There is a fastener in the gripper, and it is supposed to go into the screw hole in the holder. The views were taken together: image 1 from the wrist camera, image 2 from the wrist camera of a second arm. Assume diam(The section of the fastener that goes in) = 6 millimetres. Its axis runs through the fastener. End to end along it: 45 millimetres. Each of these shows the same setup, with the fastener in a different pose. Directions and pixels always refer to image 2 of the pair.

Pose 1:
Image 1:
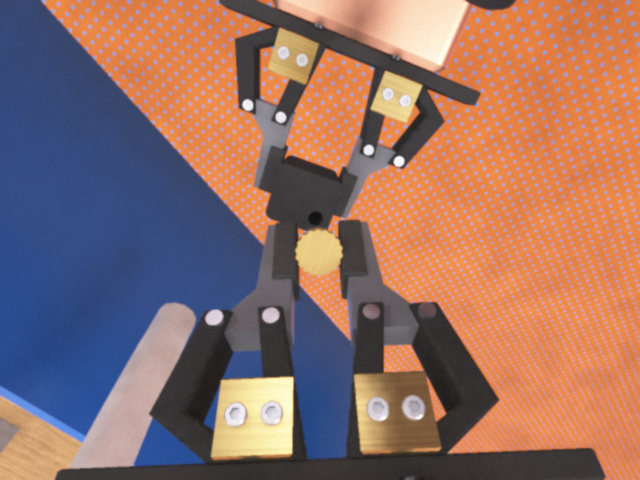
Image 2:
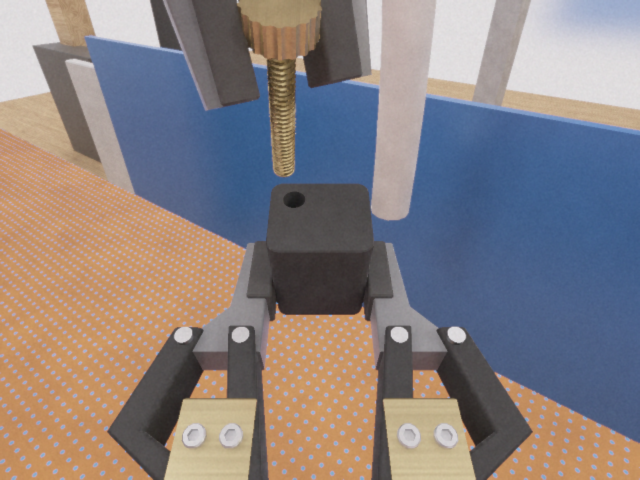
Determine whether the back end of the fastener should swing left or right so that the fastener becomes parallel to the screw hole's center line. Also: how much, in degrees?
3° left
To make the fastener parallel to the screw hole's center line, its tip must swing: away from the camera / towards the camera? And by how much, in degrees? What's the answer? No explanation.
10° towards
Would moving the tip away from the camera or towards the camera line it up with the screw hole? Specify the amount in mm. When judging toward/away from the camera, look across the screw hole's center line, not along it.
4.2 mm towards
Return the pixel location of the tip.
[283, 169]
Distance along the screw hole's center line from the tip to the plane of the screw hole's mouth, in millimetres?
7.9 mm

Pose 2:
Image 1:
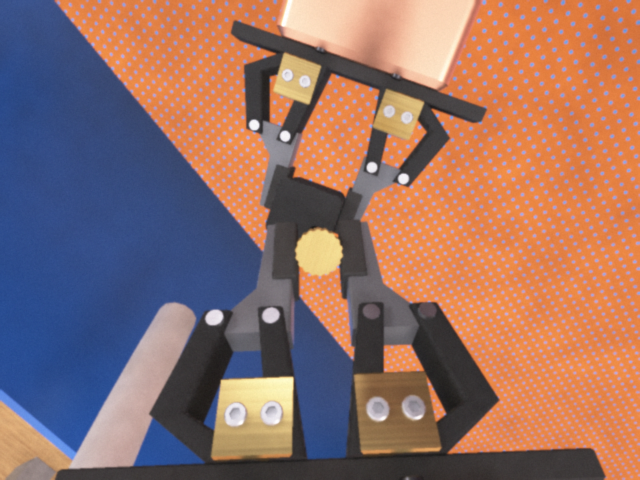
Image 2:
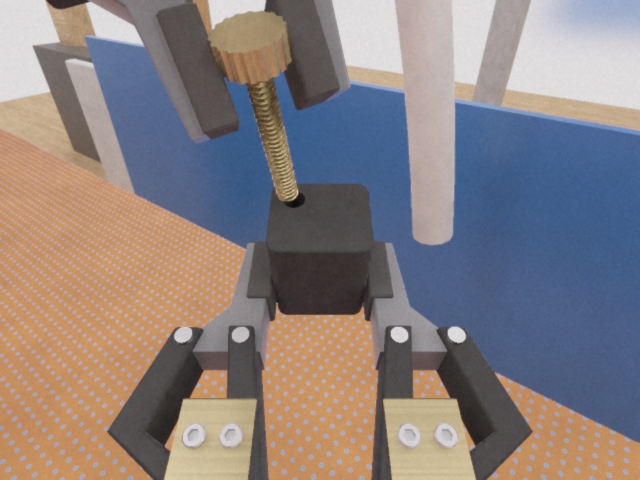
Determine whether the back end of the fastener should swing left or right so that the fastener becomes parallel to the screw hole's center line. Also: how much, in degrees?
6° right
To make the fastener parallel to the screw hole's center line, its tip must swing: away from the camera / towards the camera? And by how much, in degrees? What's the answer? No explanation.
3° towards
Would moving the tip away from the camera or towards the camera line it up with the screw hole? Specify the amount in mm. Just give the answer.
0.6 mm away
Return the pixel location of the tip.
[287, 194]
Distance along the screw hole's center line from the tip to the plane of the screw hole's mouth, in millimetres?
3.0 mm

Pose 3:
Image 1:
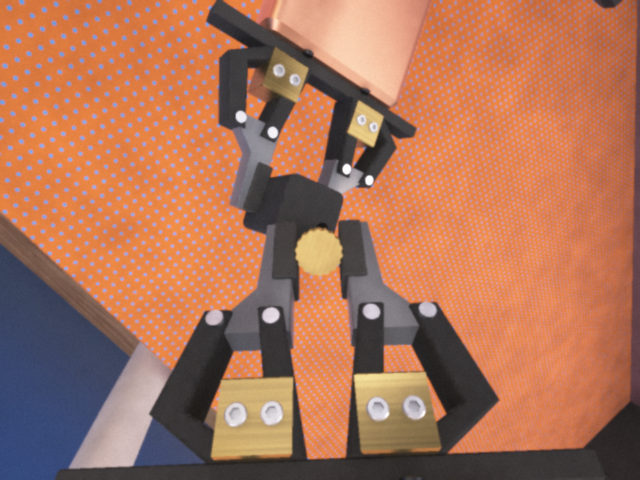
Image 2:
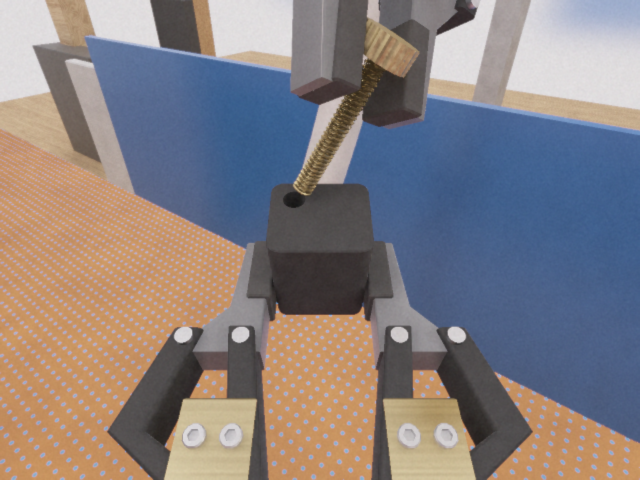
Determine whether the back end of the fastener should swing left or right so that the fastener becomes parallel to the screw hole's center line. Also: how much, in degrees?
30° left
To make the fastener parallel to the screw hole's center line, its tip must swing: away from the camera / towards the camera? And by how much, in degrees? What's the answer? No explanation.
12° away
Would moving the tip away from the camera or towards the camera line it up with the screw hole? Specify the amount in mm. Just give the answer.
2.2 mm towards
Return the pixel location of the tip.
[302, 189]
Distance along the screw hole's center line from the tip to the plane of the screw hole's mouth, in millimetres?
1.5 mm

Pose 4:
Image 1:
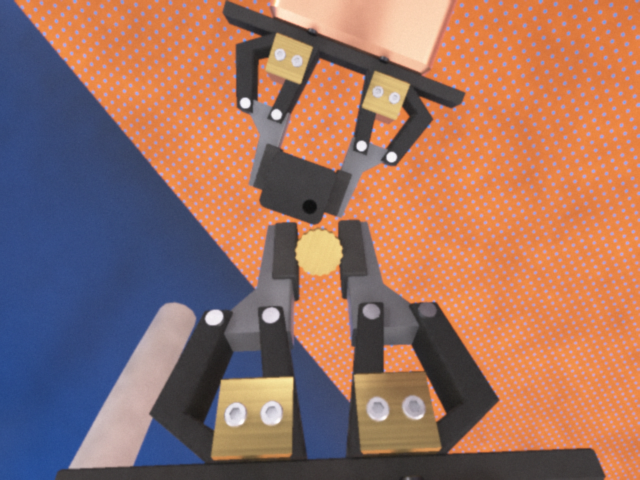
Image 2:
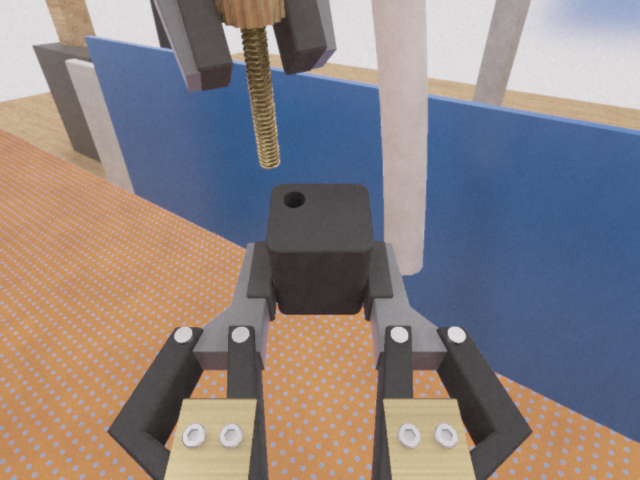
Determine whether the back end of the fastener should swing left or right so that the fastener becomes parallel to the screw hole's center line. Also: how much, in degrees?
0°
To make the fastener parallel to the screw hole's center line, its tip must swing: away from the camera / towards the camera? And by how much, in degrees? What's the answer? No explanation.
2° away
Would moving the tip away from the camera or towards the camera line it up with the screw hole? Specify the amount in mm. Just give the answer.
10.3 mm towards
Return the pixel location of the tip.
[269, 163]
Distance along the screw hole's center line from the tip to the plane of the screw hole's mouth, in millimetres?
5.4 mm

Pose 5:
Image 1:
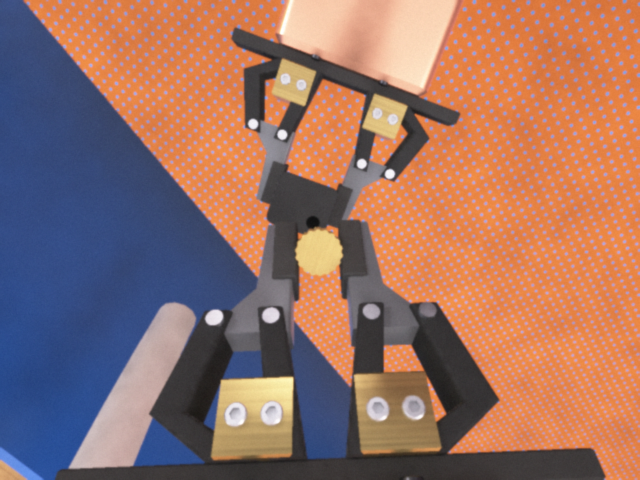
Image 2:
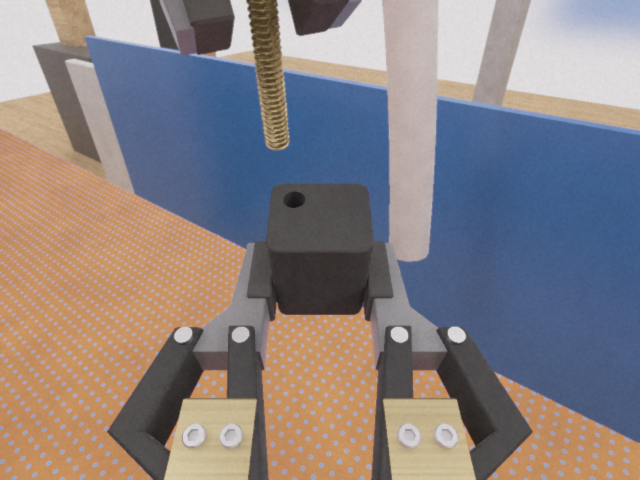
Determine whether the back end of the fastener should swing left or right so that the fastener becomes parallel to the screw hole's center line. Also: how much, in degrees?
0°
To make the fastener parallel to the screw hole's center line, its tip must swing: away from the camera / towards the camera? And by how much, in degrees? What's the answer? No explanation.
0°
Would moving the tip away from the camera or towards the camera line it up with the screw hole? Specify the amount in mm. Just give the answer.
2.3 mm towards
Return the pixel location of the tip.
[277, 143]
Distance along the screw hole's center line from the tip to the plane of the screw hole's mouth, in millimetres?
18.3 mm
